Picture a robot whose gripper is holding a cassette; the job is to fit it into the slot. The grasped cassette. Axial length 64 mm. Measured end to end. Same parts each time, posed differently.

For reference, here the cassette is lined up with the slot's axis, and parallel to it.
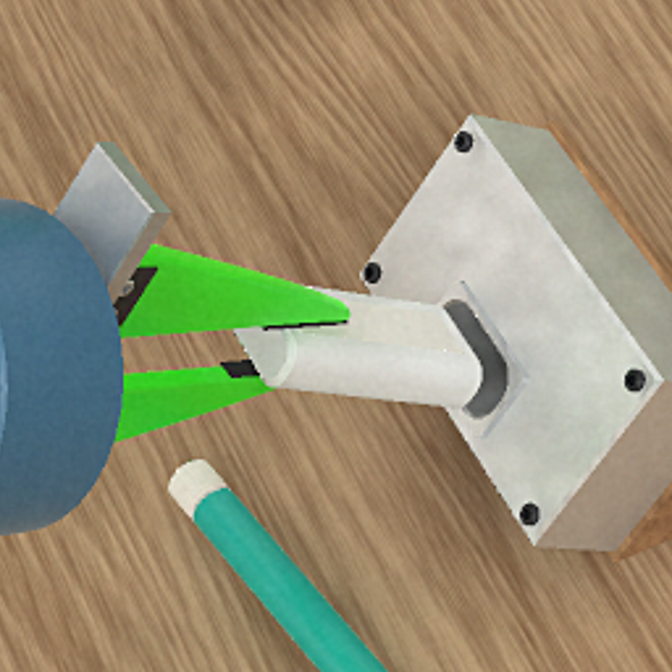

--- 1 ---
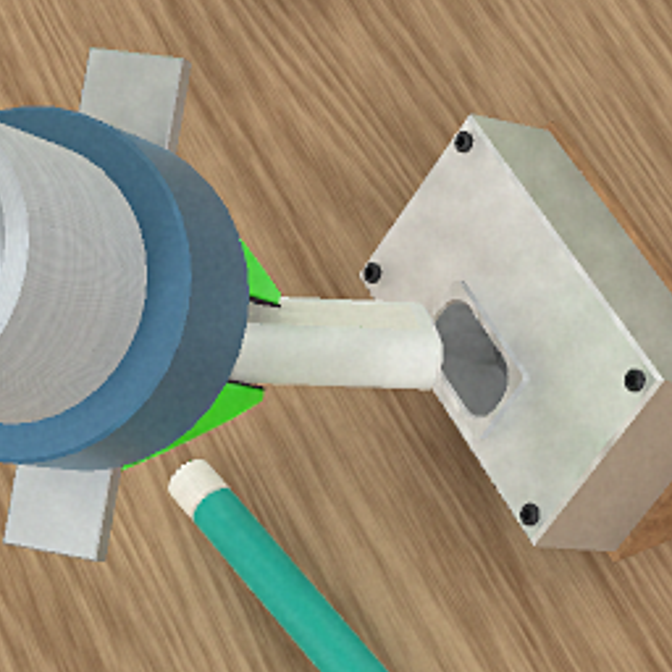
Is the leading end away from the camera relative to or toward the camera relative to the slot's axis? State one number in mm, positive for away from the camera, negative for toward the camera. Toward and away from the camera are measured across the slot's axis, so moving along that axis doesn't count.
-3.6
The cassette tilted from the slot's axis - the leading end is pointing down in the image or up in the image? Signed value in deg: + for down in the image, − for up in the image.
-5
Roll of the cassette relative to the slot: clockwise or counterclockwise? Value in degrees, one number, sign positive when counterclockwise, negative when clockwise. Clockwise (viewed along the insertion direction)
17
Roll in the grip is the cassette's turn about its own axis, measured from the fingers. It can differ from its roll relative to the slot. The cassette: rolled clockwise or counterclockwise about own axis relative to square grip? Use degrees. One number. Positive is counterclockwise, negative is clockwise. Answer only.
-24
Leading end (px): x=431, y=345

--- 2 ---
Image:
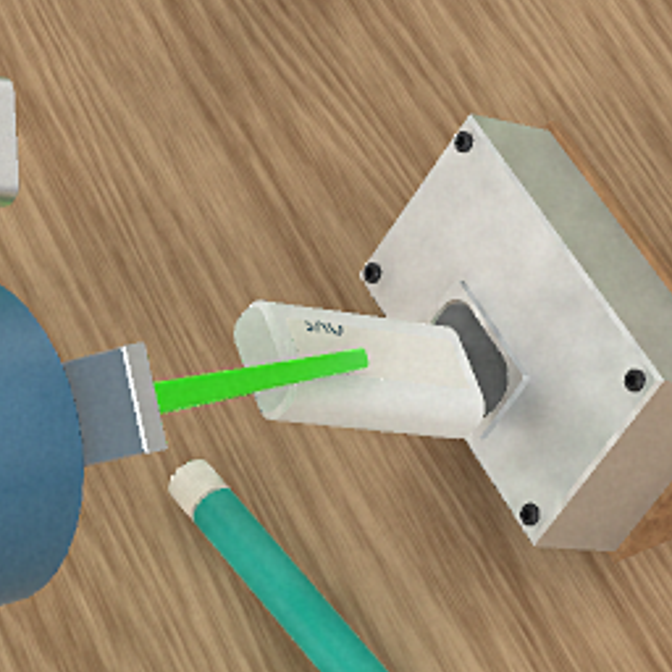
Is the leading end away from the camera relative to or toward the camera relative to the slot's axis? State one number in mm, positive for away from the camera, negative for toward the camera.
-8.2
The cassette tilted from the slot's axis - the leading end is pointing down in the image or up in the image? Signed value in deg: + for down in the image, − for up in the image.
0
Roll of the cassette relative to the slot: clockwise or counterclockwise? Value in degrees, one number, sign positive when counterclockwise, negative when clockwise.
-12
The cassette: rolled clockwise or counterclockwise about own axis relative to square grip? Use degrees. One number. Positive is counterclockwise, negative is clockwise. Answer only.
25
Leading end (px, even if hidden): x=456, y=382

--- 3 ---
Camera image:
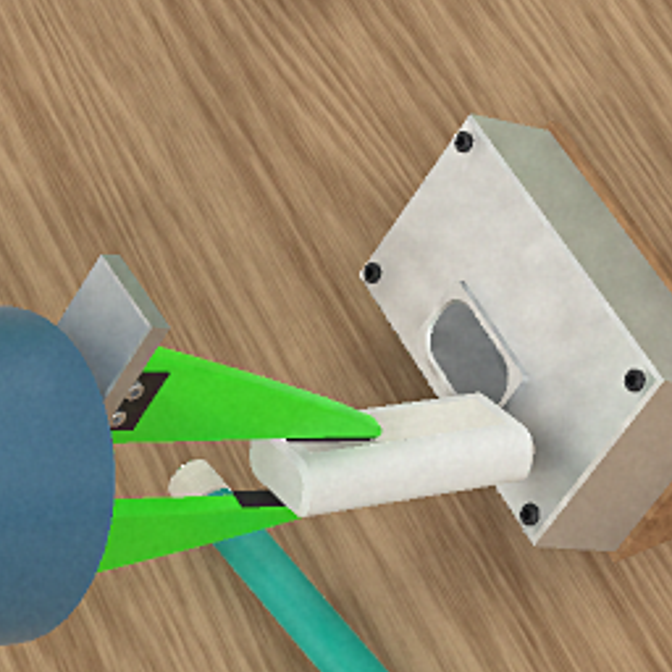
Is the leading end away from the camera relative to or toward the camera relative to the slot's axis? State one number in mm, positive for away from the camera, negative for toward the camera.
-22.1
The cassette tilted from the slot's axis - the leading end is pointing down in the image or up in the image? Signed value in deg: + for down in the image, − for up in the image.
-13
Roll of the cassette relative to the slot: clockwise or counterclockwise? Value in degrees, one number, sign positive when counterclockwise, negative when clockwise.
21
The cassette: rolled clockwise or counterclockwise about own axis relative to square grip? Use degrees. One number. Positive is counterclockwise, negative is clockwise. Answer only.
20
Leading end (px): x=503, y=435

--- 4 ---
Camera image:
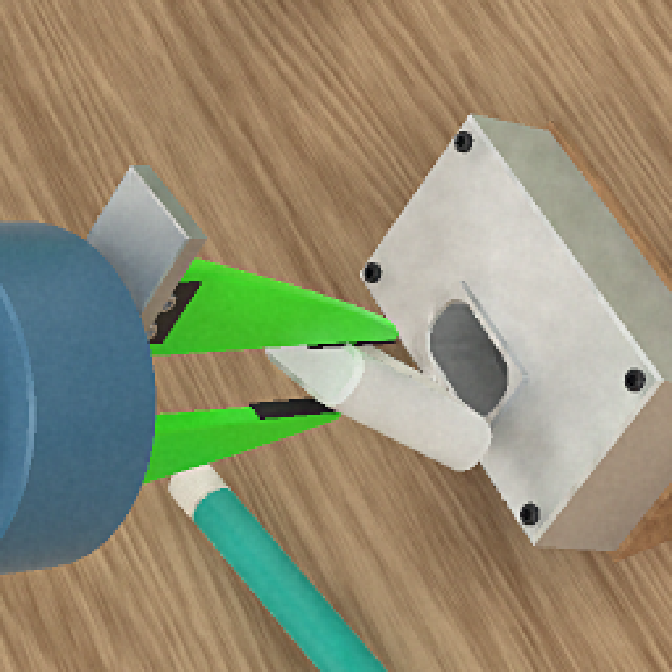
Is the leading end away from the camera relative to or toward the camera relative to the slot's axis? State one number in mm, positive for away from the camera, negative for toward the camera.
-8.1
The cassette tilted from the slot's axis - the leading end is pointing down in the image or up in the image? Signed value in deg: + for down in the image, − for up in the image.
12
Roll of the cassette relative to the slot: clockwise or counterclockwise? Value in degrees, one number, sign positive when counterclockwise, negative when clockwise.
15
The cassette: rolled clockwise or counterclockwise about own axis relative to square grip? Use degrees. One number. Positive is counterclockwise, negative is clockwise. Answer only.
14
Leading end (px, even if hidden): x=446, y=425

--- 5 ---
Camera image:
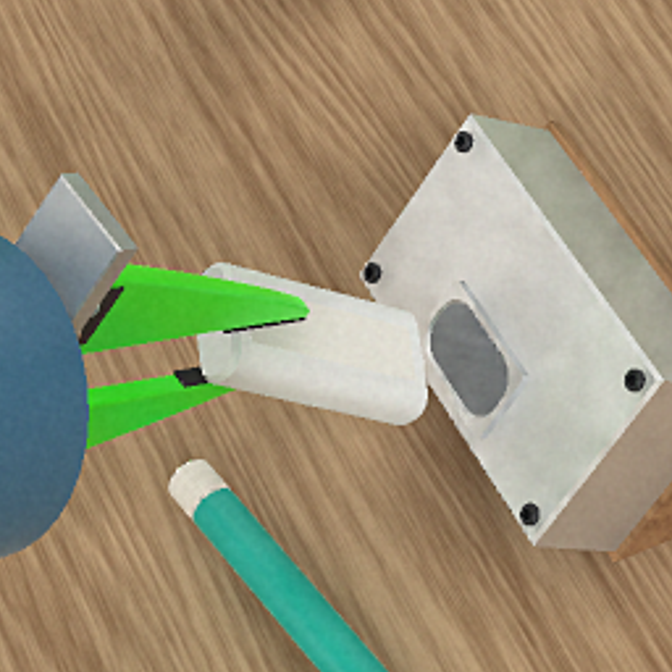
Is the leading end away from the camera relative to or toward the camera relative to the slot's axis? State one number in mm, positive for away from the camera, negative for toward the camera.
3.7
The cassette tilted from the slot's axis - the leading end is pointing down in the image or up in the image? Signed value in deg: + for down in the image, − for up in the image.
5
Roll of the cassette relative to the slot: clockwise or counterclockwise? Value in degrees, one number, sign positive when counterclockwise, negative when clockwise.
-24
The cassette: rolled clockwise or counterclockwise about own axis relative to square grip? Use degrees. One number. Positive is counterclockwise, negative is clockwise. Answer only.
-21
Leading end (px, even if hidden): x=406, y=369

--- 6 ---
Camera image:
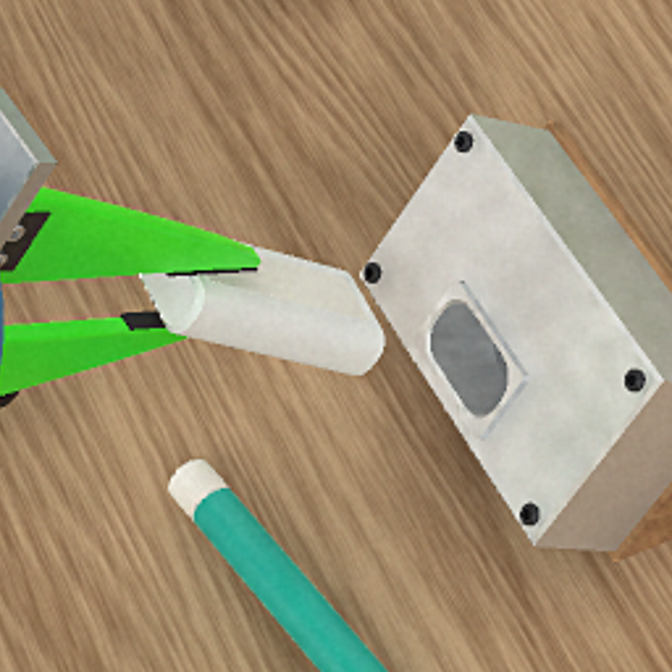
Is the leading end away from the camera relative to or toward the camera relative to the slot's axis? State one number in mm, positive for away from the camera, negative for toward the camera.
7.2
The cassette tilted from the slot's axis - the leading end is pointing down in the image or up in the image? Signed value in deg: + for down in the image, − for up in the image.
5
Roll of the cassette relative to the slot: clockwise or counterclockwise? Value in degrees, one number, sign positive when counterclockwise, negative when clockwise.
-3
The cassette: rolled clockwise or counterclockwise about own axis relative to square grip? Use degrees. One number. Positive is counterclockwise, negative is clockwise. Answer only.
0
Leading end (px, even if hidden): x=352, y=323

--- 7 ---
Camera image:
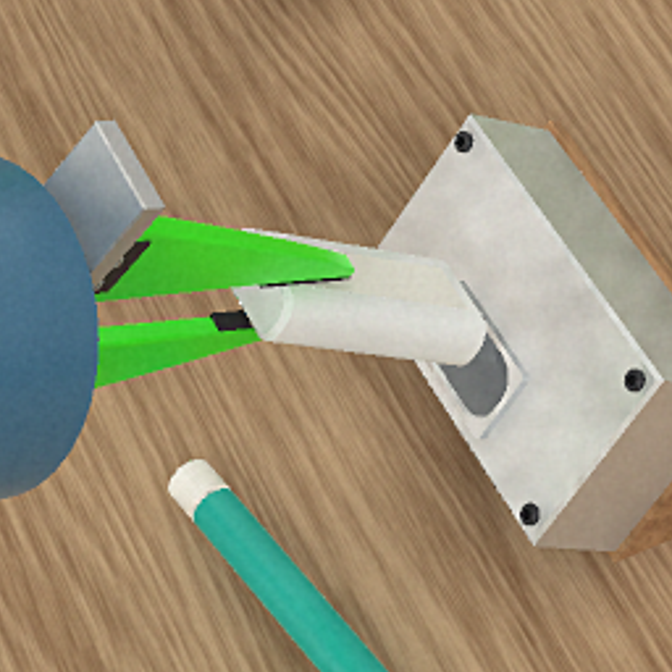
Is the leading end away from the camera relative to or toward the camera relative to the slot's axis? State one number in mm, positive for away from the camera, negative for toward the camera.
-15.9
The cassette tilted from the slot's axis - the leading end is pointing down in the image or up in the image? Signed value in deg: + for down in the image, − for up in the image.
0
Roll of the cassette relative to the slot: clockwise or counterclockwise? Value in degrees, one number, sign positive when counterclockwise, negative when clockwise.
-1
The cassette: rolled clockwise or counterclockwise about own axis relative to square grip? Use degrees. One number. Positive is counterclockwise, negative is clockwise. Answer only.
10
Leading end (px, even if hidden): x=453, y=312
